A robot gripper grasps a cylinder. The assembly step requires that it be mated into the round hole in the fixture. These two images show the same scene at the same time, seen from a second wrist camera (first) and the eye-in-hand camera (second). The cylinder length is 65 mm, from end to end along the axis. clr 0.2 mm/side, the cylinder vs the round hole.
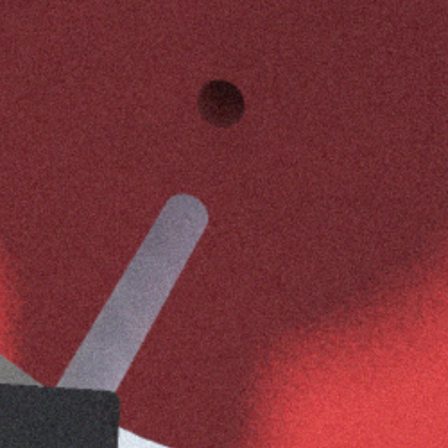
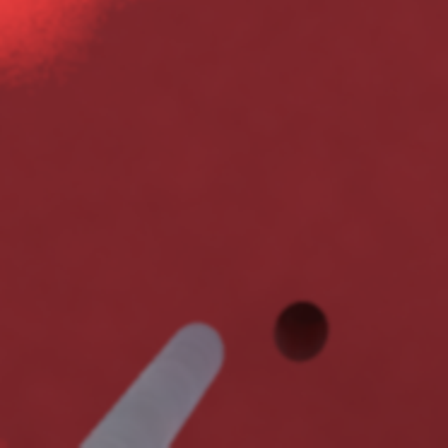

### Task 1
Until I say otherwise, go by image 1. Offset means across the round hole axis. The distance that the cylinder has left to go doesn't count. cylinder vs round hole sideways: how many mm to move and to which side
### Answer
1.1 mm, right

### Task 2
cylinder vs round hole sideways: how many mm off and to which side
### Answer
1.1 mm, left

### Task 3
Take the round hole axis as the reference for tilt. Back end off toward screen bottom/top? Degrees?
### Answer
Toward screen bottom, 3.7°

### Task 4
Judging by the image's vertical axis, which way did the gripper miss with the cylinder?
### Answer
Down
